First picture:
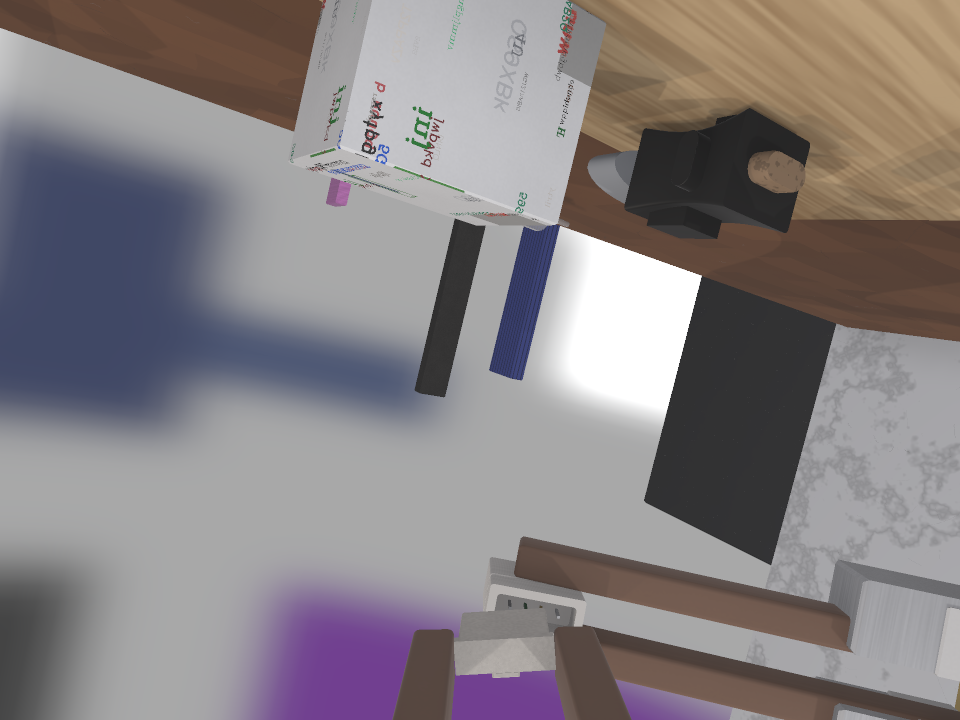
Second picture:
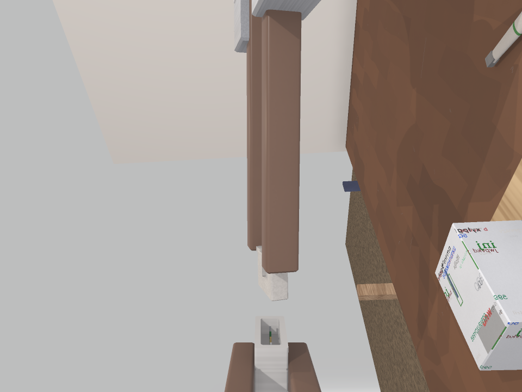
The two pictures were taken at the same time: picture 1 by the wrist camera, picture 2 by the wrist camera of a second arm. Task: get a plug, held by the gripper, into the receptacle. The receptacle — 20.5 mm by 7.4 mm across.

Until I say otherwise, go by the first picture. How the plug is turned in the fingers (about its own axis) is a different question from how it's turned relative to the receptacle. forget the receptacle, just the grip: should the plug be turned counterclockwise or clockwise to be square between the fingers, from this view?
clockwise

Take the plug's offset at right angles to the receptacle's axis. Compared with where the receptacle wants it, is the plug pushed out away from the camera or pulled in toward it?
Pulled in

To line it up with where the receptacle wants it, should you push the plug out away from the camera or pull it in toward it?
Push out

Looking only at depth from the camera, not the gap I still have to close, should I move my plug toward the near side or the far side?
Toward the far side.

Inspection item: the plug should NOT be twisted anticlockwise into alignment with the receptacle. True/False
True

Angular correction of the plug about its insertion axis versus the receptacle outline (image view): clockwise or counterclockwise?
clockwise

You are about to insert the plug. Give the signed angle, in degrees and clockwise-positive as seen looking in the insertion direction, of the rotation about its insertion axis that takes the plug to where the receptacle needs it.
+15°

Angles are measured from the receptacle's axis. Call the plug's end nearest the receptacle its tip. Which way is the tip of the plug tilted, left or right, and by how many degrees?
Right, 2 degrees

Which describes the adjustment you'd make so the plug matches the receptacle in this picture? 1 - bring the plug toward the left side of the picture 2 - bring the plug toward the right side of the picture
2

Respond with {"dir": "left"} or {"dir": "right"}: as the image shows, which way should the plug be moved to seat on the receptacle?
{"dir": "right"}
